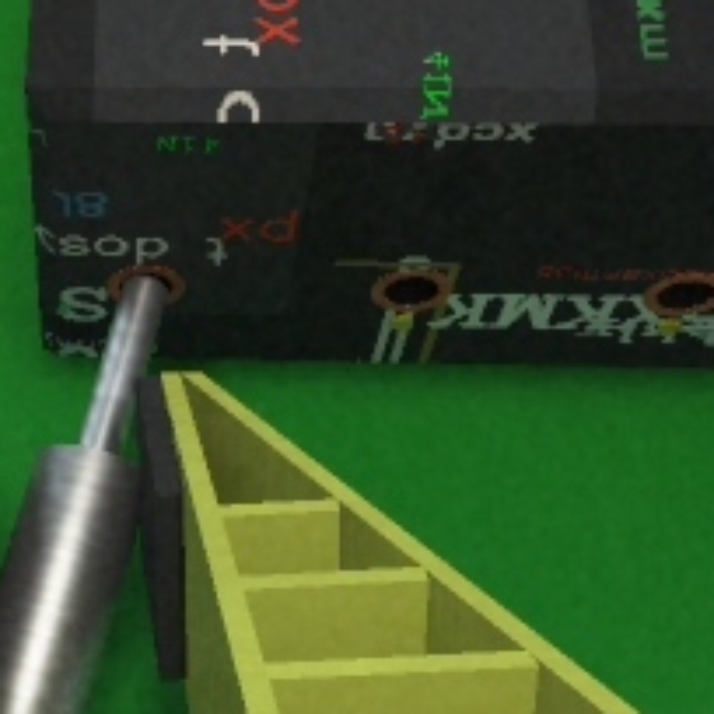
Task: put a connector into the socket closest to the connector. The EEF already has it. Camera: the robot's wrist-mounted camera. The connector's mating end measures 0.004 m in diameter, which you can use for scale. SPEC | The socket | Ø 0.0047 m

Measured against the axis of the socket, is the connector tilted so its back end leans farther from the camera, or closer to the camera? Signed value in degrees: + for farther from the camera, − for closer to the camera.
4
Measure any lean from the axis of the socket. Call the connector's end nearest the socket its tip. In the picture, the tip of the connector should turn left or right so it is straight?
left
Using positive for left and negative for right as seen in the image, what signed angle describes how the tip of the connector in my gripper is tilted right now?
-13°
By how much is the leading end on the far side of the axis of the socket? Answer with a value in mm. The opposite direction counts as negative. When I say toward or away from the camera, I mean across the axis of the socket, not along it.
-2.8
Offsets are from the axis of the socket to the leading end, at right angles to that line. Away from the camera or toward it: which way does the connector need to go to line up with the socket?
away
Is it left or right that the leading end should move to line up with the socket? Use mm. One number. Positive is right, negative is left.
-0.1
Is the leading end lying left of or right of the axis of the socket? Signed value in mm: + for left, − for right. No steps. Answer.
-0.1
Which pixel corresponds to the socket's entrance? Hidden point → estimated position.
(146, 286)
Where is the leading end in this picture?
(147, 283)
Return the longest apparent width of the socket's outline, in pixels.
54 px
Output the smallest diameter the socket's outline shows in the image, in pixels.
28 px
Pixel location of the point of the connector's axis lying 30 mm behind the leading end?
(54, 604)
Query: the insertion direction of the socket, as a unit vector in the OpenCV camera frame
[0.07, -0.90, 0.43]
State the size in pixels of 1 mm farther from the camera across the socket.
6.0
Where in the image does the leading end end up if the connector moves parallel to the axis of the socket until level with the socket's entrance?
(147, 269)
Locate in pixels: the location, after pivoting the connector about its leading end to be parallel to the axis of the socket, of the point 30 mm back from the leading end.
(140, 608)
